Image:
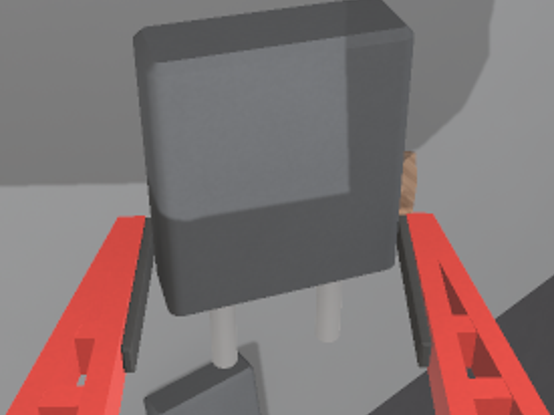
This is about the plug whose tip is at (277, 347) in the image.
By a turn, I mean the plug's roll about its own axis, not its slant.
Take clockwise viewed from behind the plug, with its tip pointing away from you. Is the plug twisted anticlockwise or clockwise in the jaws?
Anticlockwise
